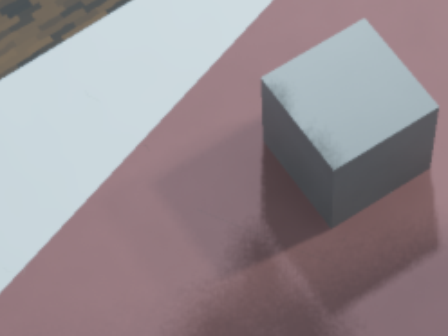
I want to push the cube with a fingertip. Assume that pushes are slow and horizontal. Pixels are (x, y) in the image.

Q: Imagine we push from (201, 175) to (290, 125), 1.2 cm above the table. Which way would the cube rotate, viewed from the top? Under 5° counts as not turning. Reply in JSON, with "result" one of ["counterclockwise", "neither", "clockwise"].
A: {"result": "clockwise"}
